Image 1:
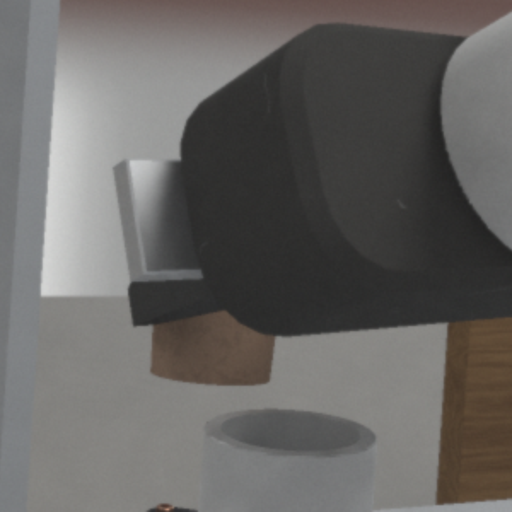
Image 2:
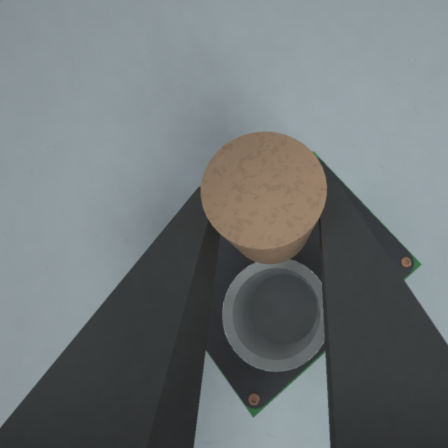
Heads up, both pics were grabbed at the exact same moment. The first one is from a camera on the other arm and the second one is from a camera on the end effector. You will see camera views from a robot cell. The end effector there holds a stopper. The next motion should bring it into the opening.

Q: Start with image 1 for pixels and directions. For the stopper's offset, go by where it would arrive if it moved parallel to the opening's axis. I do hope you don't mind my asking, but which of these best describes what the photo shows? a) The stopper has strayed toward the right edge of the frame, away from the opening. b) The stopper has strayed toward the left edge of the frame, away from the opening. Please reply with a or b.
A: b
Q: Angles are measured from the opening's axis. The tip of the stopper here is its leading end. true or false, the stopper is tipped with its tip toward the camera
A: true
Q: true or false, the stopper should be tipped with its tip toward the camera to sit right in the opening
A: false
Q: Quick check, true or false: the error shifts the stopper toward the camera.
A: False
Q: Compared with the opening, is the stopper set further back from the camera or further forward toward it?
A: Further back
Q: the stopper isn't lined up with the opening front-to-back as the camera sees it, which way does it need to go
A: forward, toward the camera
